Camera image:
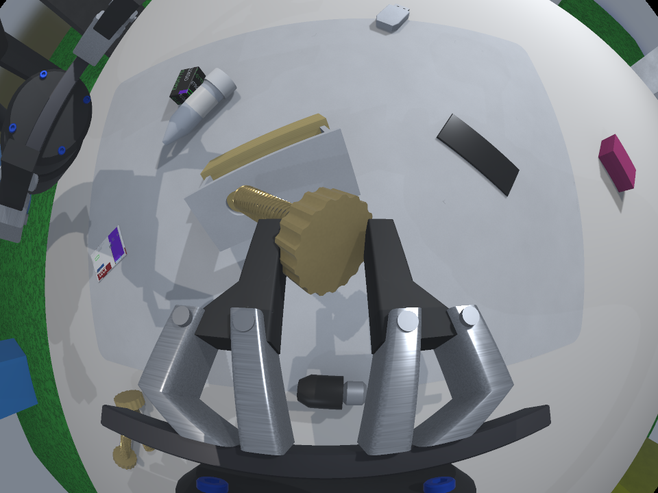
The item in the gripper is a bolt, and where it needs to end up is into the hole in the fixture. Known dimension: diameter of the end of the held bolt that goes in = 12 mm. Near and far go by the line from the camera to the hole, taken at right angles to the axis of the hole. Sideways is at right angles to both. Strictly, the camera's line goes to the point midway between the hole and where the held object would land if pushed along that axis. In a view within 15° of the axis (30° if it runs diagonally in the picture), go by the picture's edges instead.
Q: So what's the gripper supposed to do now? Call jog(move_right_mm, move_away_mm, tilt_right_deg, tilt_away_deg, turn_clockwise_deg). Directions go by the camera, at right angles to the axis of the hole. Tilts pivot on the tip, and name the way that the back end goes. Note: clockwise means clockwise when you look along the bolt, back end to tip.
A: jog(-1.7, 7.6, -27, 18, 0)
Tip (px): (244, 198)
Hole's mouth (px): (239, 203)
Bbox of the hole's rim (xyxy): [225, 190, 253, 215]
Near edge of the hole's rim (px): (242, 190)
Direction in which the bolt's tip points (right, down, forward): [-0.66, -0.38, 0.64]
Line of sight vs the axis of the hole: 27°
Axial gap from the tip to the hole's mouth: 9.3 mm
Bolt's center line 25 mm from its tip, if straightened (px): (238, 228)
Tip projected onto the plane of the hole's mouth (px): (246, 189)
